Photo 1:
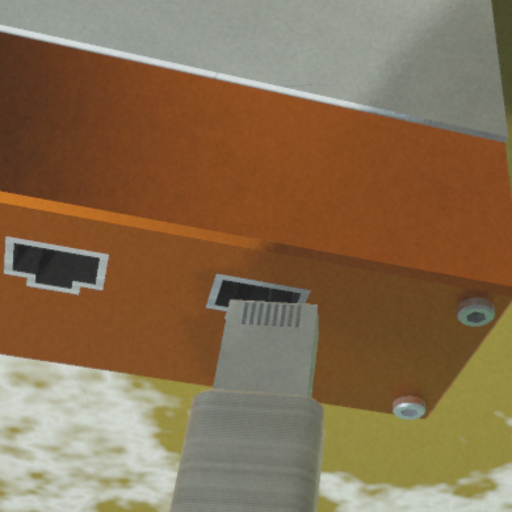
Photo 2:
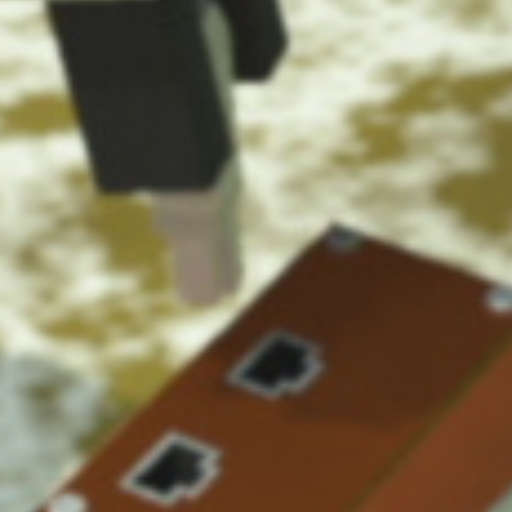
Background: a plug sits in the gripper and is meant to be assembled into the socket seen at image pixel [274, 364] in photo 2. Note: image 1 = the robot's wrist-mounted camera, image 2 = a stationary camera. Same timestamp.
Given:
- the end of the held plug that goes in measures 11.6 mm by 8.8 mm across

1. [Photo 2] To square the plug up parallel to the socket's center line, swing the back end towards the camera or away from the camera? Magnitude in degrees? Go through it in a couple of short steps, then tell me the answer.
Tip at (207, 282)
10 mm back along its center line: (202, 234)
If it were straight, that would be at (205, 232)
The difference has a component of 1.7 px towards the camera
At about 3.86 px/mm, that's 1.7 / 3.86 = 0.4 mm
Its back end leans asin(0.4 / 10) = 2° that way, so its tip points away from the camera
Final answer: 2° away
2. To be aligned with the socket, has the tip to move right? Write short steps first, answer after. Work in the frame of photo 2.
Tip at (207, 282), socket at (274, 364)
Gap along the axis ≈ 10.9 mm
Pushed straight in, it lands at (209, 336)
Its miss has a component of 63.3 px left
Scale that way ≈ 6.27 px/mm
Offset = 63.3 / 6.27 = 10.1 mm
Final answer: yes
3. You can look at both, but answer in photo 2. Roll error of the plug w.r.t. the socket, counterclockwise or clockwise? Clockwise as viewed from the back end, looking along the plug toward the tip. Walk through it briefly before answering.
Across its tip, its midline runs from (181, 279) to (234, 286)
Matched to the socket, that would run from (184, 274) to (230, 291)
So it's rolled about 16° counterclockwise
Final answer: counterclockwise
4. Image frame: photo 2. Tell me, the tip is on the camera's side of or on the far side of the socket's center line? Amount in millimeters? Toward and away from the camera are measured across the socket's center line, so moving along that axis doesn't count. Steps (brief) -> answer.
Photo 2: tip at (207, 282), socket at (274, 364)
Photo 1: tip at (275, 315), socket at (257, 298)
Let g be the gap along the axis, d the offset away from photo 2's camera, and s the offset to the right in photo 2
s ≈ -10.1 mm
In photo 2 it looks 13.2 mm out along the axis: 0.78 g + 0.63 d + 0.01 s = 13.2
In photo 1 it looks 2.0 mm out along the axis: 0.83 g - 0.24 d + 0.51 s = 2.0
Solving: g = 10.8 mm, d = 7.7 mm
Final answer: 7.7 mm to the far side
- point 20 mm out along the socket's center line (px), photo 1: (246, 419)
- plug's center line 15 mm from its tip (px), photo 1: (260, 414)
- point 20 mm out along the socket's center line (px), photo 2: (271, 264)
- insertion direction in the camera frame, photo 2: [0.01, 0.84, 0.54]
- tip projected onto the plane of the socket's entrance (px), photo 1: (280, 250)
